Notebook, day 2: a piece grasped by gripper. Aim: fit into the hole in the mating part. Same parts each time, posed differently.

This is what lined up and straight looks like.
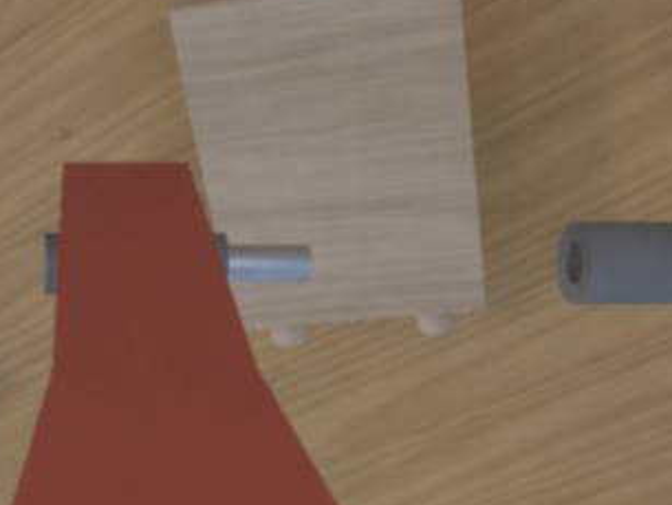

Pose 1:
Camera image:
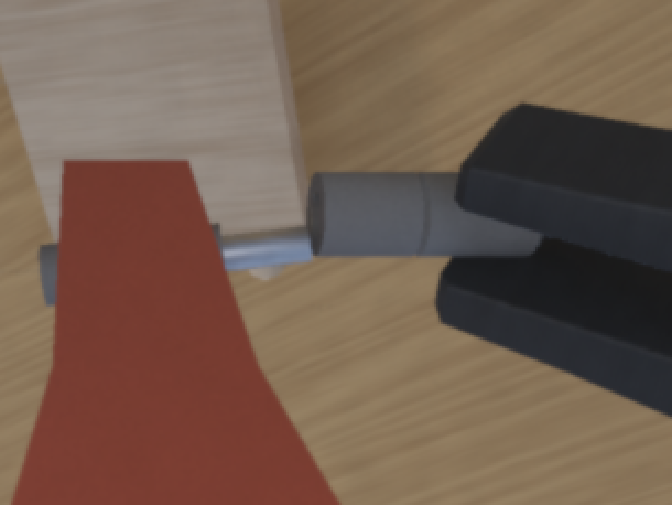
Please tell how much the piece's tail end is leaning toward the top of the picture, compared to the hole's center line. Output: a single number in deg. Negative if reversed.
-7.1

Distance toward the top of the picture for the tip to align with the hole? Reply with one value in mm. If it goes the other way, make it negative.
3.2
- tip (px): (309, 243)
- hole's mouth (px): (315, 214)
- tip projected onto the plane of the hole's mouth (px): (314, 243)
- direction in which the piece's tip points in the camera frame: [0.98, -0.12, -0.15]

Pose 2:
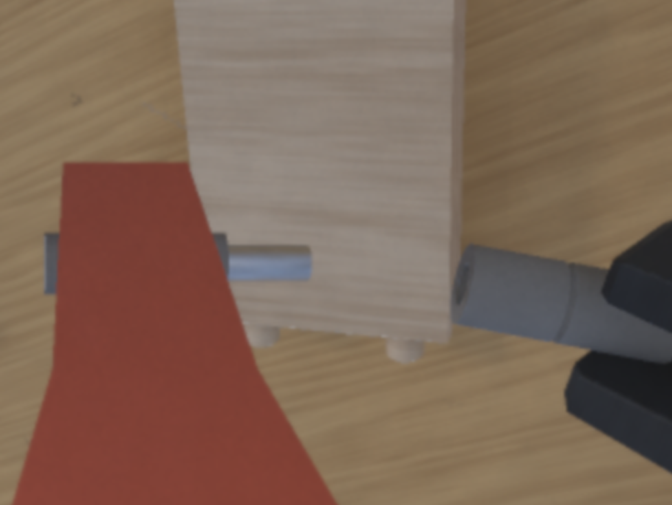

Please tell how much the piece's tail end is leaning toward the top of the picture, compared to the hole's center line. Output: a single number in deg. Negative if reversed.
-10.6

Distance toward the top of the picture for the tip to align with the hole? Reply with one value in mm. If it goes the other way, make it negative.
0.9
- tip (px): (308, 263)
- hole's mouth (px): (462, 283)
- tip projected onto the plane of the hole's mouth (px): (467, 293)
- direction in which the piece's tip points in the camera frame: [1.00, 0.00, 0.00]

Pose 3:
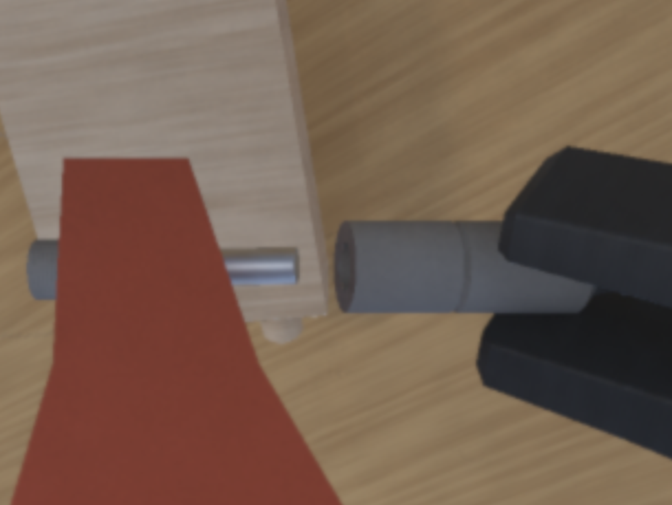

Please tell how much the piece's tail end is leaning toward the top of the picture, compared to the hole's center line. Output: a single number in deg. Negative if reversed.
-0.9

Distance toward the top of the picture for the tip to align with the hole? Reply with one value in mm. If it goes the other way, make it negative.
-0.1
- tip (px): (297, 265)
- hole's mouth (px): (344, 266)
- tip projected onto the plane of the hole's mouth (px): (323, 265)
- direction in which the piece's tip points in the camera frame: [0.94, -0.01, -0.35]

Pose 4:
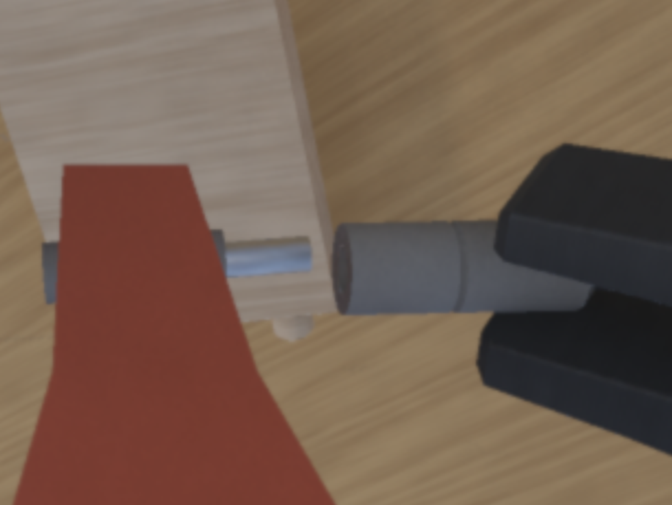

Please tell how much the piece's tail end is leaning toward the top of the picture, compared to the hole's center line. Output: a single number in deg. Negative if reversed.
-2.9

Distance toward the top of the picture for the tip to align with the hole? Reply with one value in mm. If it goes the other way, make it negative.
-1.7
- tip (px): (309, 253)
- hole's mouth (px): (341, 269)
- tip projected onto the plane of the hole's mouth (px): (311, 253)
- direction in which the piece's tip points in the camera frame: [0.99, -0.07, -0.08]

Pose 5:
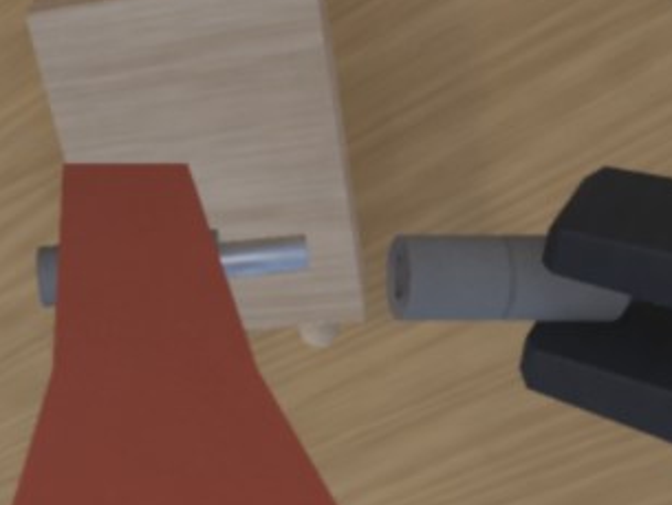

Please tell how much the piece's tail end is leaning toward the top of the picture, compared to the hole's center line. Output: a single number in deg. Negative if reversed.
-5.5

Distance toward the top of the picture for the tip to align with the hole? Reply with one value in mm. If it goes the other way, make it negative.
-2.8
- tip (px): (307, 252)
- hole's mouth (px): (397, 277)
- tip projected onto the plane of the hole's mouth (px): (392, 252)
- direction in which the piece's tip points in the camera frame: [0.98, -0.09, -0.19]

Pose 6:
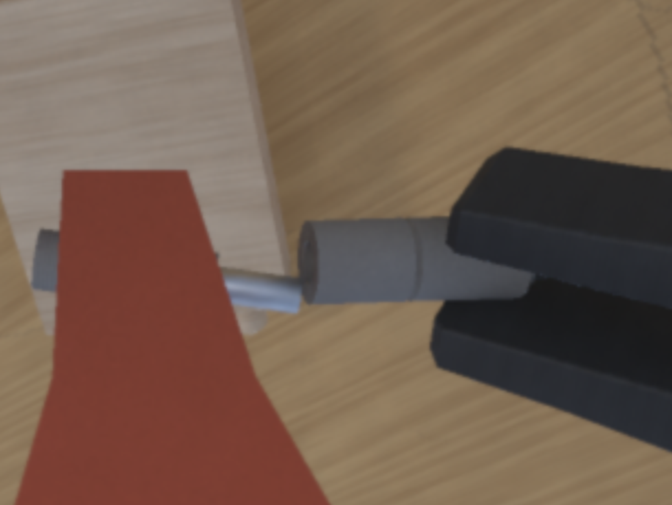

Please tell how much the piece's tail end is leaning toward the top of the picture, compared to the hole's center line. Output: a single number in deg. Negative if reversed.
10.0

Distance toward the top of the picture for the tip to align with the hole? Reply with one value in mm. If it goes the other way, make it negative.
3.7
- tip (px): (299, 295)
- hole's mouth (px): (307, 262)
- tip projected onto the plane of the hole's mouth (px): (304, 295)
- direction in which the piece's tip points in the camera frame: [0.98, 0.14, -0.11]

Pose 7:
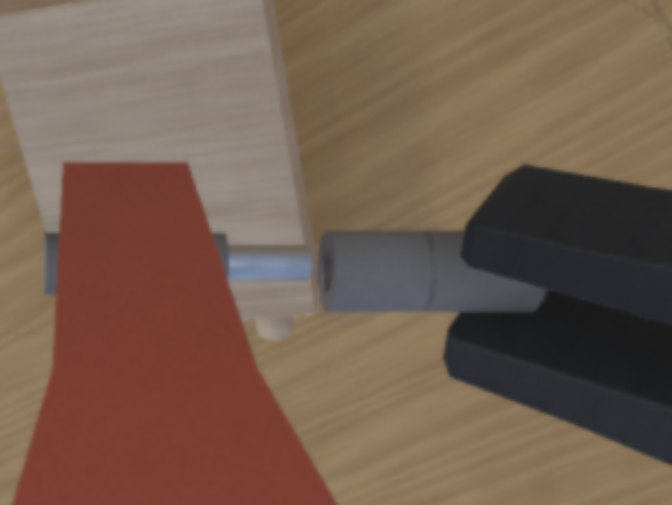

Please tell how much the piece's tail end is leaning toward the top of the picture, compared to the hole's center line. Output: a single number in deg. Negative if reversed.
0.0

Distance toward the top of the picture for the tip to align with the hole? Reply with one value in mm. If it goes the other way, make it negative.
-0.9
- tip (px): (308, 263)
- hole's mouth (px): (326, 271)
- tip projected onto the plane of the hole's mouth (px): (329, 263)
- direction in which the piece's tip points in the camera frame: [1.00, 0.00, 0.00]
